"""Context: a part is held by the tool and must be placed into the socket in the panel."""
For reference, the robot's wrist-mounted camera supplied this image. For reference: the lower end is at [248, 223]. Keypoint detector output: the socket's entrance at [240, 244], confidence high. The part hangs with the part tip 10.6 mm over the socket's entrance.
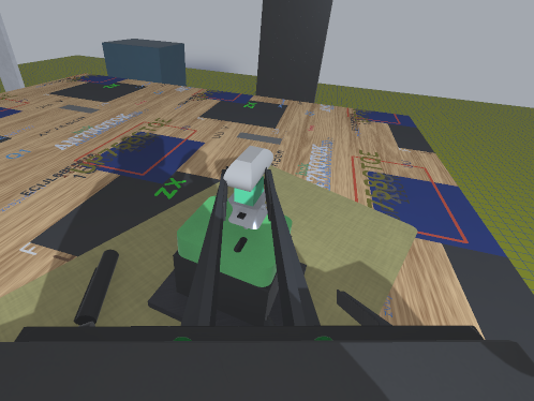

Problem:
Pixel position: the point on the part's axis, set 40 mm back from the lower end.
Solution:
[250, 167]
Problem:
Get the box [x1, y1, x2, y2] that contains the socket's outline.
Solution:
[233, 237, 247, 252]
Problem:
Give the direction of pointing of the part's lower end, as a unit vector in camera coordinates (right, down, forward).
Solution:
[-0.02, 0.85, 0.52]
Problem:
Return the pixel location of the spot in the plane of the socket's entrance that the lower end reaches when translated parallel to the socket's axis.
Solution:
[247, 236]
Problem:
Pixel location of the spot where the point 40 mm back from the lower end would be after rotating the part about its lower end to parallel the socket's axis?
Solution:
[252, 166]
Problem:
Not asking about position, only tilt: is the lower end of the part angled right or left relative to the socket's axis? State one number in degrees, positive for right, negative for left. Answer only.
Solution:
2
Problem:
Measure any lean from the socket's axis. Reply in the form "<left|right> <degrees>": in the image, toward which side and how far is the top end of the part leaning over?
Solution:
left 2
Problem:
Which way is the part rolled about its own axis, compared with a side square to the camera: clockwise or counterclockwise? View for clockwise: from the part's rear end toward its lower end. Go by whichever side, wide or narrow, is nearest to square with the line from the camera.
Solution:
clockwise
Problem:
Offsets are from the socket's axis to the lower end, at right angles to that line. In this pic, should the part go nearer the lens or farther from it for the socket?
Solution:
Nearer
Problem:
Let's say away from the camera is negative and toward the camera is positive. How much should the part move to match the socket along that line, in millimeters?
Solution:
+7.6 mm
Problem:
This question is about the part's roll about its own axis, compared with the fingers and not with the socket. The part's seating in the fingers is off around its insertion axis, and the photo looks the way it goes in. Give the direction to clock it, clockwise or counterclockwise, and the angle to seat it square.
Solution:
counterclockwise, 24°
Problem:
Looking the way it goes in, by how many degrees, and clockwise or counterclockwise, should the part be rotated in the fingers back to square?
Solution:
It should be rotated 24° counterclockwise back to square.
